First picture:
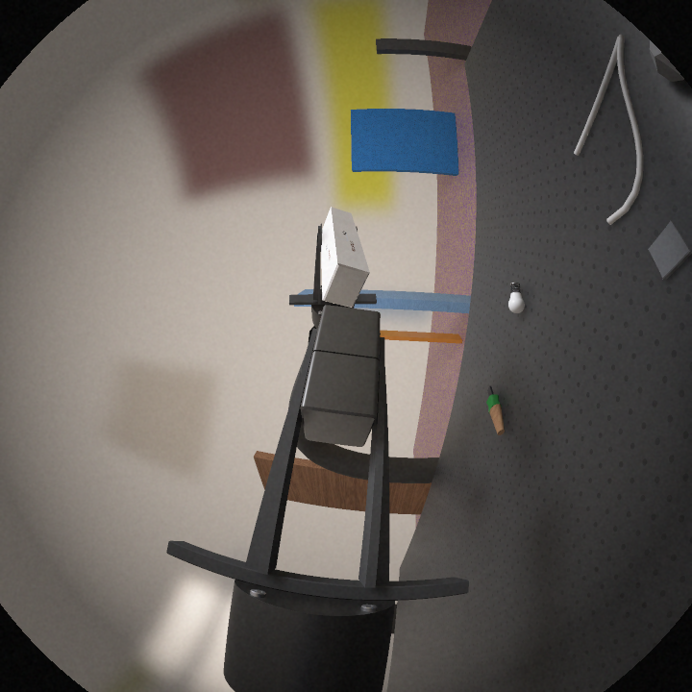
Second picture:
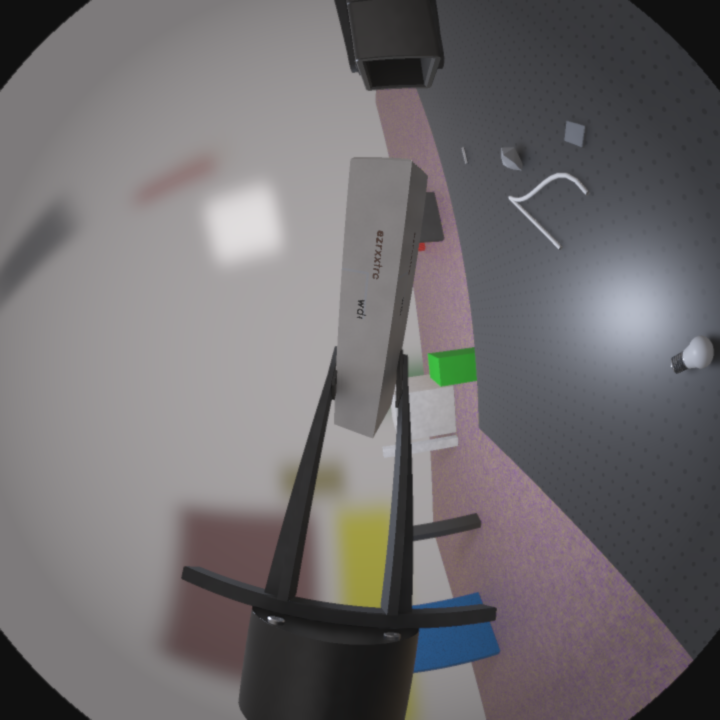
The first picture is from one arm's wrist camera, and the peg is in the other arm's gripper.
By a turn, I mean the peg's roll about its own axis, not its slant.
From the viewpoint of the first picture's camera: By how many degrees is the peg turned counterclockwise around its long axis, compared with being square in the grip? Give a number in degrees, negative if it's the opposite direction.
-18
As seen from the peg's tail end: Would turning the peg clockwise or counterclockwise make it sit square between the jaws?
clockwise
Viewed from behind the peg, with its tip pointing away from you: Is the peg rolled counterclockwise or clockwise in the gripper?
counterclockwise
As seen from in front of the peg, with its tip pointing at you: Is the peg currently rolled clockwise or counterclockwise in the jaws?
clockwise
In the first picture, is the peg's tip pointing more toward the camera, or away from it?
toward
